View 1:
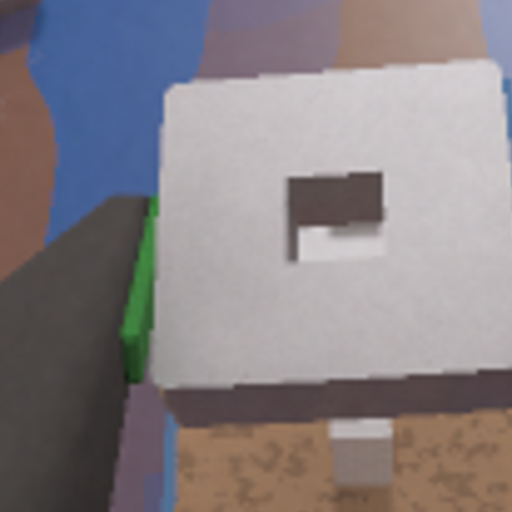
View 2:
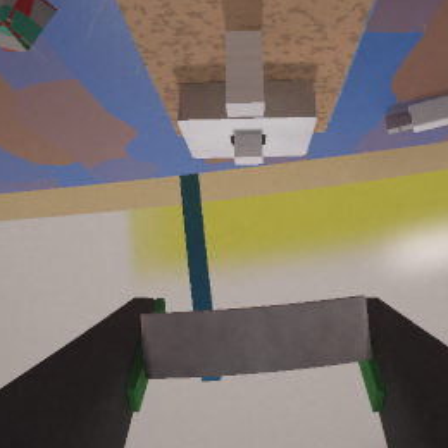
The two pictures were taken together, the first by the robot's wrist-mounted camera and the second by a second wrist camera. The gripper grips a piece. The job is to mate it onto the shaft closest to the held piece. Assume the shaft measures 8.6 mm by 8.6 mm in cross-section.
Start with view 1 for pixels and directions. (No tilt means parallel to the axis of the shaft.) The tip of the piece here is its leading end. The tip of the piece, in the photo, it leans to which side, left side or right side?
right
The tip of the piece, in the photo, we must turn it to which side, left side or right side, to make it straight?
left
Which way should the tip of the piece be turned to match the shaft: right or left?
Left
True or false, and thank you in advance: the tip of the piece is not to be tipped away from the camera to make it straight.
True
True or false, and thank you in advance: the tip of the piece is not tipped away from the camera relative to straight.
False
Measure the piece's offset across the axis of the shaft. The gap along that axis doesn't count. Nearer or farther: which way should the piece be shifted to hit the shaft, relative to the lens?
Farther
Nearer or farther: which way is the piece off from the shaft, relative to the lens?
Nearer
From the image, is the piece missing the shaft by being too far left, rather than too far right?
Yes
